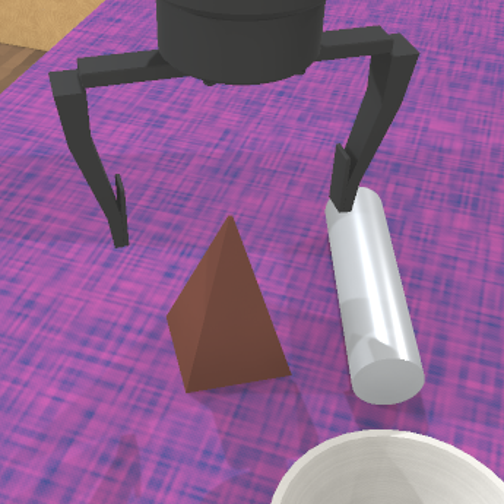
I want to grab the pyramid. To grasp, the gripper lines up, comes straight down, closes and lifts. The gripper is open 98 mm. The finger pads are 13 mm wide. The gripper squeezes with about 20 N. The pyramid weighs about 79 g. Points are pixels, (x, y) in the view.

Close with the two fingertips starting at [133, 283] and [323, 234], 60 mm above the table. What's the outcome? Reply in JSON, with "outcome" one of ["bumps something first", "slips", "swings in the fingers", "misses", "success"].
{"outcome": "success"}
